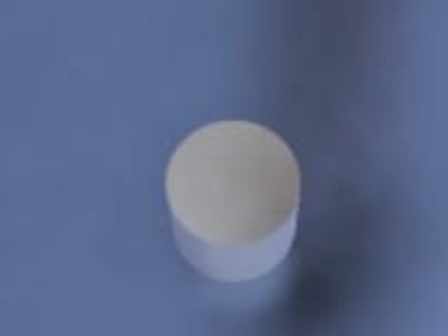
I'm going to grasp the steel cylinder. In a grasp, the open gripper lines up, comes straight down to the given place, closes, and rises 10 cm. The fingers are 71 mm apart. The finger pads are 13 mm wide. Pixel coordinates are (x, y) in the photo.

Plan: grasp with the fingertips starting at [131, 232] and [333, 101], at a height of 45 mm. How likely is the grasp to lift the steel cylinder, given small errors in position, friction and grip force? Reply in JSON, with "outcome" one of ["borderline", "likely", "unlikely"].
{"outcome": "unlikely"}
